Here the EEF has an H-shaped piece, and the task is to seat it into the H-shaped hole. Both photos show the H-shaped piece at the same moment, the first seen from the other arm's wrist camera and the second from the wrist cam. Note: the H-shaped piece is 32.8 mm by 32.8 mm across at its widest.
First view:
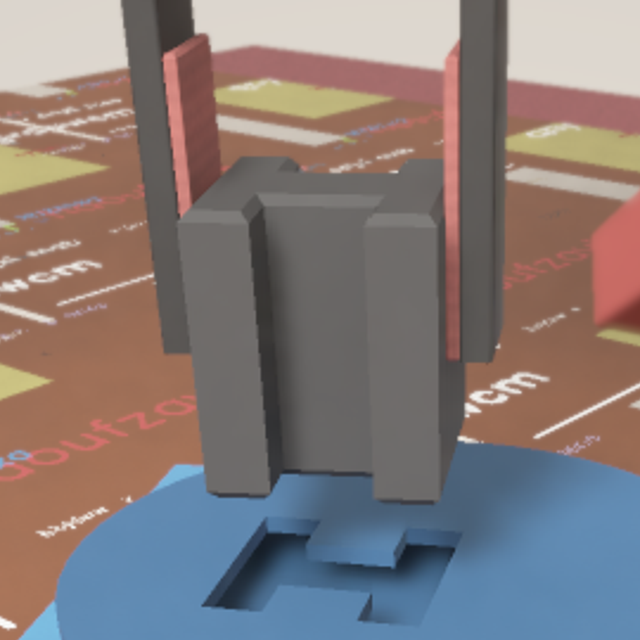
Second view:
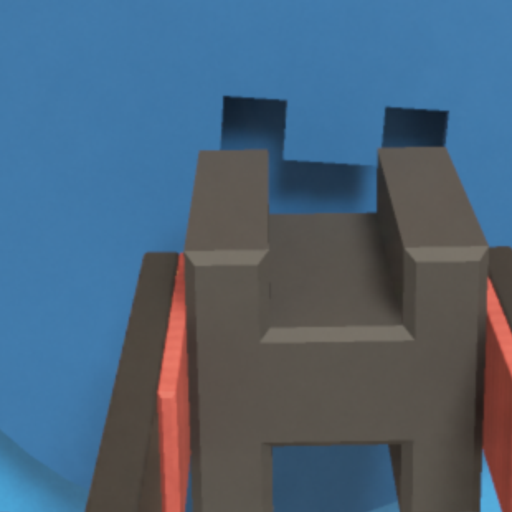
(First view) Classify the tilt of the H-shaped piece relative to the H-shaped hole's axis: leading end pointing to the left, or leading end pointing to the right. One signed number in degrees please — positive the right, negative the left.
0.3
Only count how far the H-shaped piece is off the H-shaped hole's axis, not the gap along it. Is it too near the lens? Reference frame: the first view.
No
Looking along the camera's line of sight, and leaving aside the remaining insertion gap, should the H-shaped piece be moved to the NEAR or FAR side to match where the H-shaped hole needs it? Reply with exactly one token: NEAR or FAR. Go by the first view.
NEAR
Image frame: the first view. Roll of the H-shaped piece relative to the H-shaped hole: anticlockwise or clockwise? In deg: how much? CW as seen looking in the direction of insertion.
anticlockwise, 4.8°
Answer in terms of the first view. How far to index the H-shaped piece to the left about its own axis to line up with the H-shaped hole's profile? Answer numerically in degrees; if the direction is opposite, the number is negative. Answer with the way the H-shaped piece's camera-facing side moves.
4.8
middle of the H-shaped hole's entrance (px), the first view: (337, 567)
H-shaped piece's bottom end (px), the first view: (342, 460)
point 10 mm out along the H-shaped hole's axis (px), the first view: (334, 505)
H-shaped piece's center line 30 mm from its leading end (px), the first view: (331, 241)
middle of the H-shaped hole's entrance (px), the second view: (327, 209)
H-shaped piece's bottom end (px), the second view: (322, 259)
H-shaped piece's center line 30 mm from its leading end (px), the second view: (333, 361)
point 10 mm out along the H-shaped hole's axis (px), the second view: (330, 234)
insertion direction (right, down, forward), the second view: [-0.01, -0.26, 0.96]
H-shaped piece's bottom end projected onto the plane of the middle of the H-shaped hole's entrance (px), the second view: (318, 216)
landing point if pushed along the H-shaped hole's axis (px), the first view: (347, 565)
